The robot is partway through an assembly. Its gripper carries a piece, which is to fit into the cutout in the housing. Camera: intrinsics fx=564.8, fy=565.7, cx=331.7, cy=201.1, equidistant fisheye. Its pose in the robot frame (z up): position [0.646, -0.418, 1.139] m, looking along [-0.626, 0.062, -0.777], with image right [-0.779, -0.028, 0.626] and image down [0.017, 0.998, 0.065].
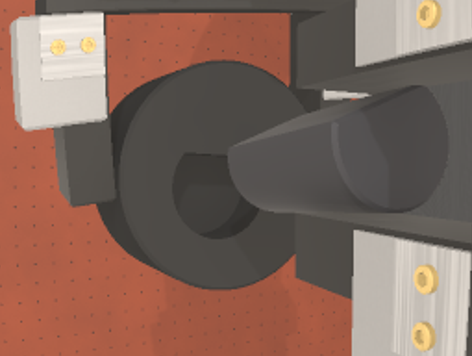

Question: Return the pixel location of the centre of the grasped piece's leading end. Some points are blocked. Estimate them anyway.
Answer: (275, 159)
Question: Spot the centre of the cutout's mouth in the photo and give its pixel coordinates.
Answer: (220, 187)
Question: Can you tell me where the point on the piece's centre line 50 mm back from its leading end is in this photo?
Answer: (397, 138)
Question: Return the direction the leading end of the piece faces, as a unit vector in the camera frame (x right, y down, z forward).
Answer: [-0.52, 0.01, 0.86]
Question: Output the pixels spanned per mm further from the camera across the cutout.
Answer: 3.0
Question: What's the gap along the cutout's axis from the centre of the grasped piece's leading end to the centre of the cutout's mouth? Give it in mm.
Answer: 26.3 mm
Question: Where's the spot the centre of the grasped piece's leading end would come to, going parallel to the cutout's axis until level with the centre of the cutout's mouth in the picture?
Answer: (227, 158)
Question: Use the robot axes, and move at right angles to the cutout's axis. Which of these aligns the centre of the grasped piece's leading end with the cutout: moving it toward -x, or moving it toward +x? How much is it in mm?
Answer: +x, 2.3 mm
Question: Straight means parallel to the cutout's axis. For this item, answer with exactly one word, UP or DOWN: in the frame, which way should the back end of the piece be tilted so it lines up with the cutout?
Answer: DOWN
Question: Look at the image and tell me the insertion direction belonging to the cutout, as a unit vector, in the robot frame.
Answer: [-0.01, 0.00, -1.00]
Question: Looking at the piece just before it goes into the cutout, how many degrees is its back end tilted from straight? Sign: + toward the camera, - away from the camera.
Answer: +7°
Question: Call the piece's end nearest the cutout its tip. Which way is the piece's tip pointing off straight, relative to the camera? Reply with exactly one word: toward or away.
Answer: away
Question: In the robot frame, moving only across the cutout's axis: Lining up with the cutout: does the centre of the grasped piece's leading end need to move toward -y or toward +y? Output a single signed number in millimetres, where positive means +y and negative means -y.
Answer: 8.3
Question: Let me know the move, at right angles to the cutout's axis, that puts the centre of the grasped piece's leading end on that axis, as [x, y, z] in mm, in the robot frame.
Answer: [2.3, 8.3, 0.0]
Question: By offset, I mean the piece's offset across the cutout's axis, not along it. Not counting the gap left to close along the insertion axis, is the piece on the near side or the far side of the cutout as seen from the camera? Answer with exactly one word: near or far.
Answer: far
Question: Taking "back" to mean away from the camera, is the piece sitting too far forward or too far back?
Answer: too far back
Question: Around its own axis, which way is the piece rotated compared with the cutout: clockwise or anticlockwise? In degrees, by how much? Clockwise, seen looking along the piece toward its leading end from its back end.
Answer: Anticlockwise, 26°
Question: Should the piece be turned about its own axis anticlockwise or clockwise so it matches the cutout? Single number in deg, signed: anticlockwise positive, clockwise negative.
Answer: -26
